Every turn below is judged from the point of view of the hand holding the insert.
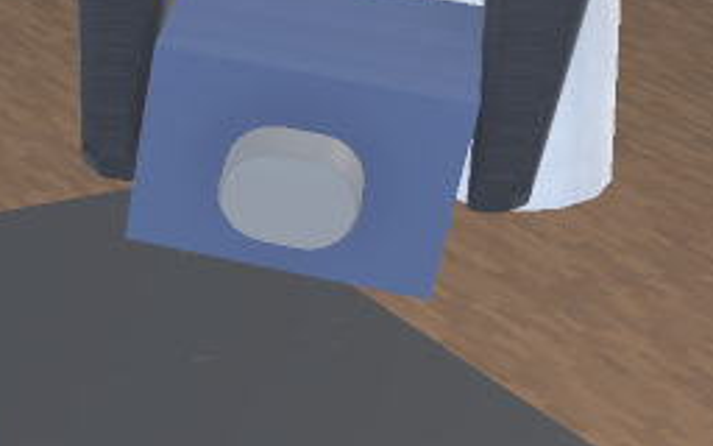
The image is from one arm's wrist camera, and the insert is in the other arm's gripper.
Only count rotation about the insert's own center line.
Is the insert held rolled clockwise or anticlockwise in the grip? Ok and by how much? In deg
Anticlockwise, 7°
